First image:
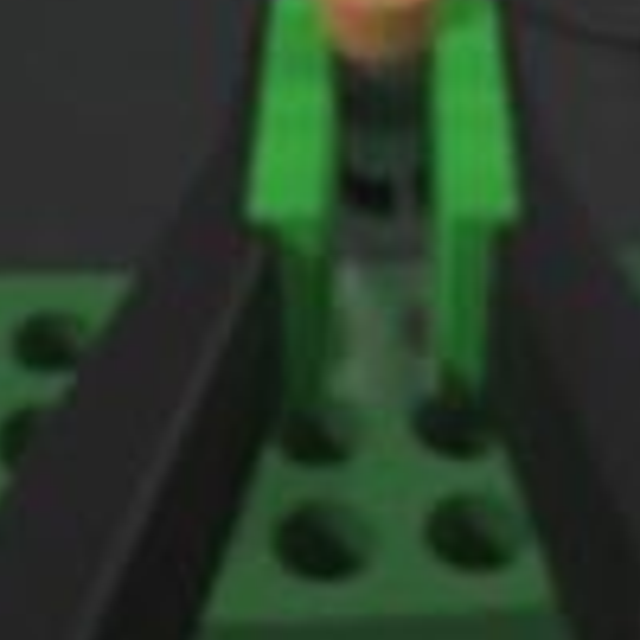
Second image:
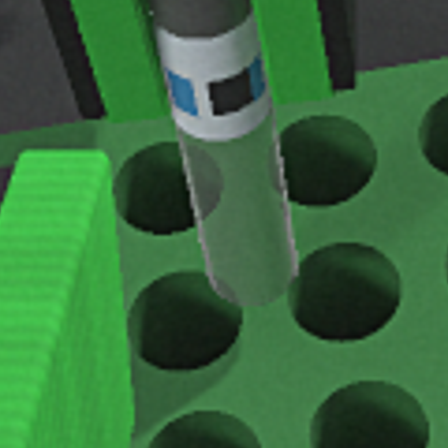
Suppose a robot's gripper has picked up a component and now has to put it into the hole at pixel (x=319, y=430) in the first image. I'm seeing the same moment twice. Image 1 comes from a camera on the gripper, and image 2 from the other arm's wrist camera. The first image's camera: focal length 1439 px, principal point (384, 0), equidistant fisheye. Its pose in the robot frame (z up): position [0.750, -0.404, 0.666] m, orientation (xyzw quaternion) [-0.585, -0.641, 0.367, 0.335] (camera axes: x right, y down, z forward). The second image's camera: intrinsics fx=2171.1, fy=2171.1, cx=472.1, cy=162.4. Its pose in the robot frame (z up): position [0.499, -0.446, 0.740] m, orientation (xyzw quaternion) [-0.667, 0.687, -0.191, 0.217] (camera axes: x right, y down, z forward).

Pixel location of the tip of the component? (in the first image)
(392, 390)
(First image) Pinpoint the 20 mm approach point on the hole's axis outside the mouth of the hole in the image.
(314, 319)
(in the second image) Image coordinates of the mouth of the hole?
(344, 291)
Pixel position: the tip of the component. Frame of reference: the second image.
(253, 272)
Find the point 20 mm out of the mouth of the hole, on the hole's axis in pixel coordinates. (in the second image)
(326, 196)
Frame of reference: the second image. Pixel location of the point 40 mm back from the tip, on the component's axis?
(209, 39)
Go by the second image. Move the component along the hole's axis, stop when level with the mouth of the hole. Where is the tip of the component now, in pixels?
(261, 304)
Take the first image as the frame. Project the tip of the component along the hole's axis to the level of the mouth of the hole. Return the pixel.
(392, 428)
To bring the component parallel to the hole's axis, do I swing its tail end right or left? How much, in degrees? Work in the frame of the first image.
right, 1°
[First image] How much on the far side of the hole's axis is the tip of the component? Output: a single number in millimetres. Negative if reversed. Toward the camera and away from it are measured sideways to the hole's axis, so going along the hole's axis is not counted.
0.2
